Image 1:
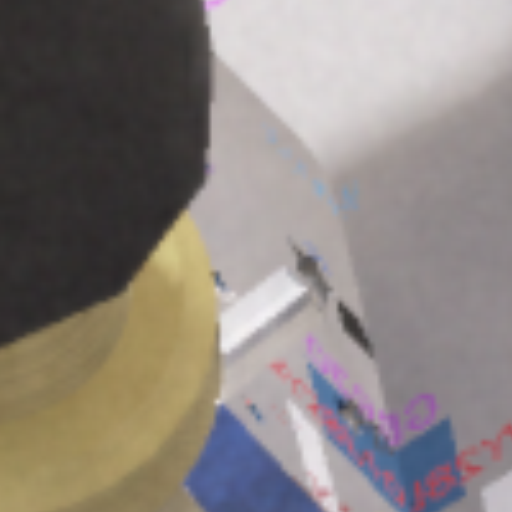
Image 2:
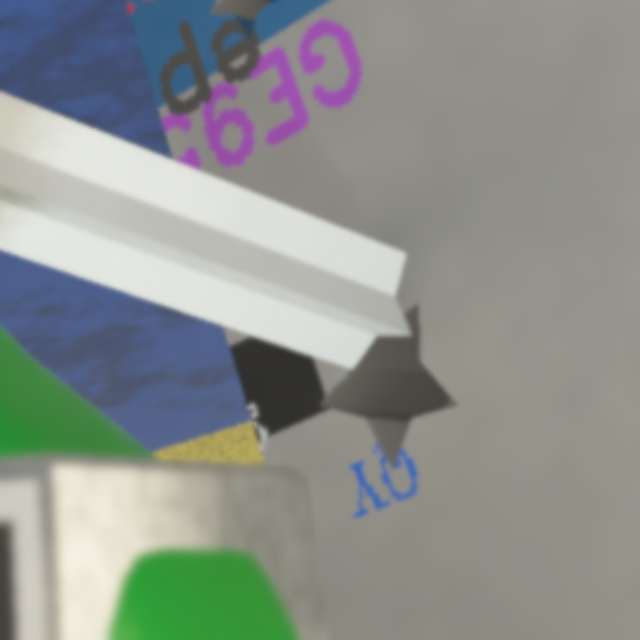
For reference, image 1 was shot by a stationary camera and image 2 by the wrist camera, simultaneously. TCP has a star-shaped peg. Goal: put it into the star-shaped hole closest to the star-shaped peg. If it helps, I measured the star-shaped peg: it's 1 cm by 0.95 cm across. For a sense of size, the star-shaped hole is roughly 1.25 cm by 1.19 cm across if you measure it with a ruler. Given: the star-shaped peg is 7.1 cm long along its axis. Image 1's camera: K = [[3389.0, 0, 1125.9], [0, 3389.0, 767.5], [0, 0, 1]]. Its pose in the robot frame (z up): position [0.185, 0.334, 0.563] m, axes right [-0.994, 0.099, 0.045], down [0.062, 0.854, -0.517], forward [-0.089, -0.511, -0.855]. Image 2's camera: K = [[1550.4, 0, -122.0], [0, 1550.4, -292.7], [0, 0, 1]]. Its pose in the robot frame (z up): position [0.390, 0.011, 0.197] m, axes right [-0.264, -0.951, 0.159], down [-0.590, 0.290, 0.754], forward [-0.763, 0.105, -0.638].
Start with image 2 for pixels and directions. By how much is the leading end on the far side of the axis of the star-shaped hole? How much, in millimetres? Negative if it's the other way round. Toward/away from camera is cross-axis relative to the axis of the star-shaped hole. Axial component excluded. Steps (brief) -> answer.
Image 2: leading end at (370, 302), star-shaped hole at (383, 377)
Image 1: leading end at (307, 292), star-shaped hole at (313, 274)
Let g be the gap along the axis, d the offset away from image 2's camera, and s the offset downward in image 2
s ≈ -5.4 mm
In image 2 it looks 0.9 mm out along the axis: 0.57 g + 0.82 d + 0.03 s = 0.9
In image 1 it looks 2.2 mm out along the axis: 0.96 g - 0.06 d - 0.26 s = 2.2
Solving: g = 0.9 mm, d = 0.7 mm
So: 0.7
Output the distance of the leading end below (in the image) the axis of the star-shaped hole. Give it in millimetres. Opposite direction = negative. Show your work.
Leading end at (370, 302), star-shaped hole at (383, 377)
Gap along the axis ≈ 0.8 mm
Pushed straight in, it lands at (376, 303)
Its miss has a component of 72.5 px toward the top of the picture
Scale that way ≈ 13.46 px/mm
Offset = 72.5 / 13.46 = 5.4 mm
So: -5.4
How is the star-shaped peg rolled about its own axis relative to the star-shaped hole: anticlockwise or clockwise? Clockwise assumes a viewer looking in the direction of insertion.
clockwise
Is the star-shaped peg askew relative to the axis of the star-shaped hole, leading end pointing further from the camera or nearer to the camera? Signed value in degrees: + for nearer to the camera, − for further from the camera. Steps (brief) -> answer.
If it were straight, the star-shaped peg would be seen about 35° from end-on
It's seen about 41° from end-on
Its back end leans 41 - 35 = 6° further from the camera, so its leading end points nearer to the camera
So: 6
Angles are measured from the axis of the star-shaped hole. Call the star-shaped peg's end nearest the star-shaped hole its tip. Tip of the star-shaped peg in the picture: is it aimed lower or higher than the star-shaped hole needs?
lower
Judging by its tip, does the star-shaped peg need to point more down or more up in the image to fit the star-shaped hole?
up
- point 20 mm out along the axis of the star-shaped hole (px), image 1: (199, 342)
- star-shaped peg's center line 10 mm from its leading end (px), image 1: (254, 333)
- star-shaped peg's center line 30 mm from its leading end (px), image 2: (91, 199)
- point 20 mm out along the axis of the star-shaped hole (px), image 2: (217, 359)
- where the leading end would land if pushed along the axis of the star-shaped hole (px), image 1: (312, 289)
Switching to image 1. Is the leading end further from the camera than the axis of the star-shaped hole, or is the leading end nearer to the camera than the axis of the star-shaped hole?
further
